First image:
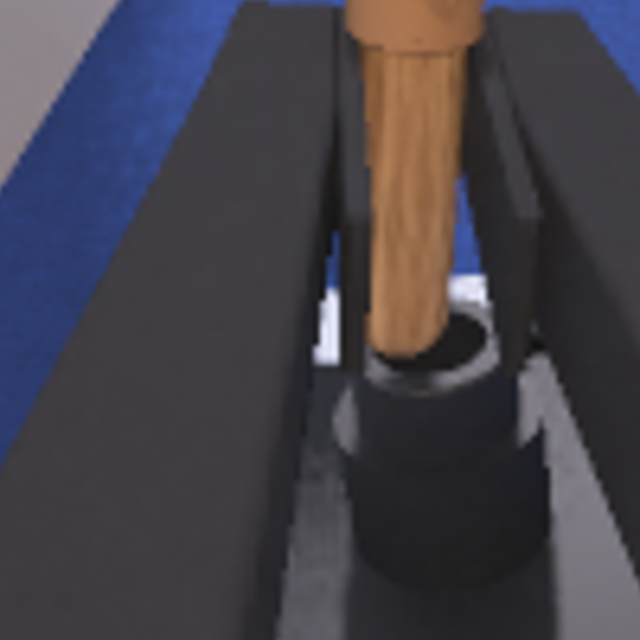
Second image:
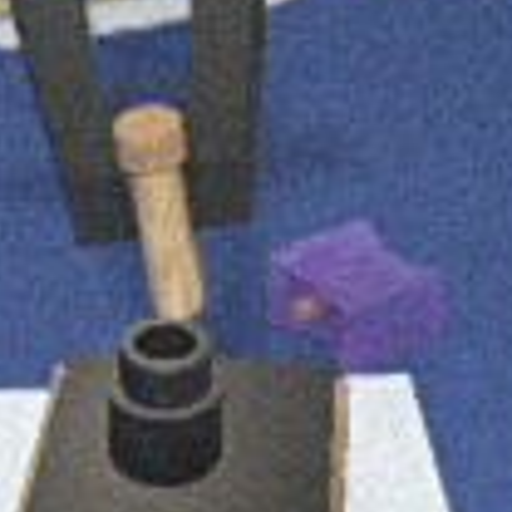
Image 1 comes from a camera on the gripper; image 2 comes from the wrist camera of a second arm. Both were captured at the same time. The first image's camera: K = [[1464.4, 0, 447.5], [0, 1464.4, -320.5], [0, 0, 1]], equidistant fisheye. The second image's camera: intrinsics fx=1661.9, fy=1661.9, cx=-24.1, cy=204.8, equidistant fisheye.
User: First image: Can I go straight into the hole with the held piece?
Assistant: Not yet. Tilt the held piece's rear end 9 degrees left, pivoting on its tip. Shift the held piece 3 mm right and 3 mm farther from the camera. Then guide it straight in.
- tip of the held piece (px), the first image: (396, 346)
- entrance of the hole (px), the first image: (429, 340)
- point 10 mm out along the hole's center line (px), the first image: (418, 248)
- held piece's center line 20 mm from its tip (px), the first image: (407, 146)
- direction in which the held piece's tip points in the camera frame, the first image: [-0.06, 0.98, 0.17]
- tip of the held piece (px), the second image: (181, 317)
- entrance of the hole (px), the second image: (165, 342)
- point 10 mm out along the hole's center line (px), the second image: (165, 291)
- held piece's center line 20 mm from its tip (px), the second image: (163, 214)
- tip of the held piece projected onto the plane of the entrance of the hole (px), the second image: (181, 329)
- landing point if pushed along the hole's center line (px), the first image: (399, 367)

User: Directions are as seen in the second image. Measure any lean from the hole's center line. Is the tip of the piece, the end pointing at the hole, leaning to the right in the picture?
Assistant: Yes

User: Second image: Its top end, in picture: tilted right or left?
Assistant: left
